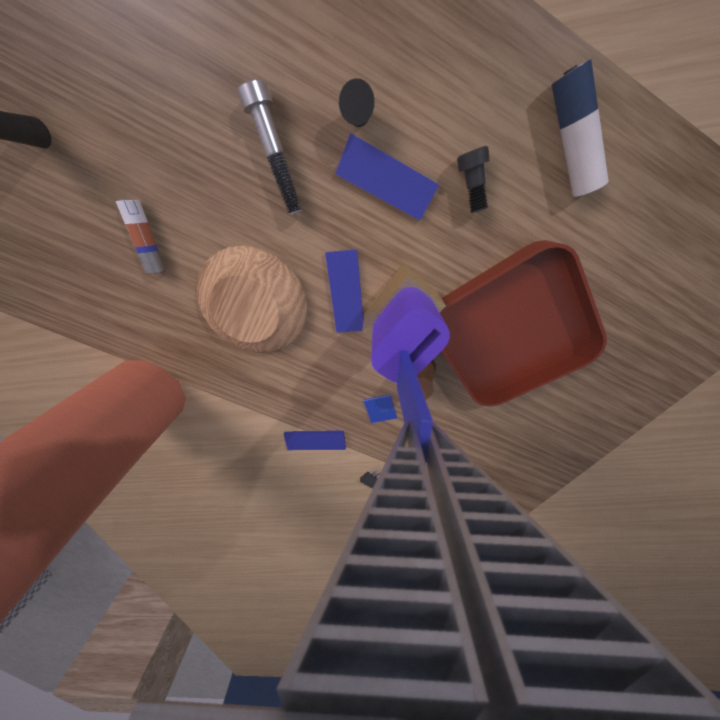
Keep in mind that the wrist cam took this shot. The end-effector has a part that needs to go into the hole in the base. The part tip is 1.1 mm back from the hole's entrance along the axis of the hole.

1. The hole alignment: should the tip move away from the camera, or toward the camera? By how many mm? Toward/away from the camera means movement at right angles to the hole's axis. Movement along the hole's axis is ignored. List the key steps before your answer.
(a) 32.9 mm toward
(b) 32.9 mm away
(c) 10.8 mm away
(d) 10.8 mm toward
Tip at (401, 369), hole at (422, 347)
Gap along the axis ≈ 1.1 mm
Pushed straight in, it lands at (401, 368)
Its miss has a component of 16.2 px away from the camera
Scale that way ≈ 1.5 px/mm
Offset = 16.2 / 1.5 = 10.8 mm
Answer: d
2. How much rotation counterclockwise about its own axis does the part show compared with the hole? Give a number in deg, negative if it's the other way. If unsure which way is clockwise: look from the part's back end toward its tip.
34
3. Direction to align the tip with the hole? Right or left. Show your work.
Tip at (401, 369), hole at (422, 347)
Gap along the axis ≈ 1.1 mm
Pushed straight in, it lands at (401, 368)
Its miss has a component of 24.7 px left
Scale that way ≈ 1.75 px/mm
Offset = 24.7 / 1.75 = 14.1 mm
Answer: right
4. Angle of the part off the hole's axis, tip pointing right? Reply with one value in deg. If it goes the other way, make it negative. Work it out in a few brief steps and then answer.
Tip at (401, 369)
50 mm back along its center line: (416, 421)
If it were straight, that would be at (410, 427)
The difference has a component of 7.4 px right
At about 2.32 px/mm, that's 7.4 / 2.32 = 3.2 mm
Its back end leans asin(3.2 / 50) = 4° that way, so its tip points left
Answer: -4
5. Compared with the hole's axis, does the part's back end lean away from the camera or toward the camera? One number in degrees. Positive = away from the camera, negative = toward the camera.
-3
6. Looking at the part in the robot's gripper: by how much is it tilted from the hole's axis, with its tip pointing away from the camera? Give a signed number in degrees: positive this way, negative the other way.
3
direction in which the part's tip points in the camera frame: [0.01, -0.42, 0.91]
